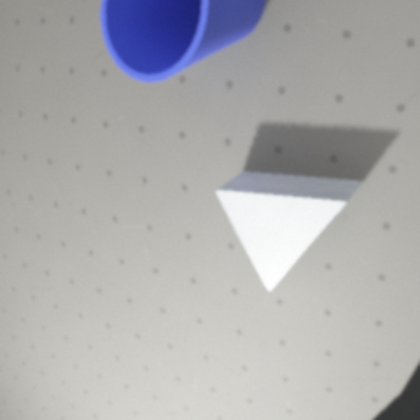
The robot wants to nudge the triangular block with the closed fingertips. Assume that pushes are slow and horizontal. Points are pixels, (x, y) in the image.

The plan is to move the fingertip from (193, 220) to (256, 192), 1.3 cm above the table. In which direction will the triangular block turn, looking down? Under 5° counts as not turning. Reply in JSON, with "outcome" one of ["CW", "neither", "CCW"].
{"outcome": "CW"}
